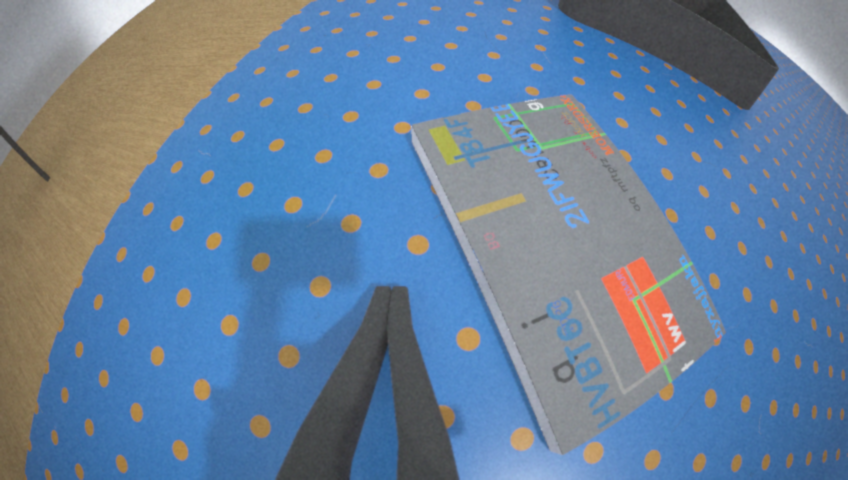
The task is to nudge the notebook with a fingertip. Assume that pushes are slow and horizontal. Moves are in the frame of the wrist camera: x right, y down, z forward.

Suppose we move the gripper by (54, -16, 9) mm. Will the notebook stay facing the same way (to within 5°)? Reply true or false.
true
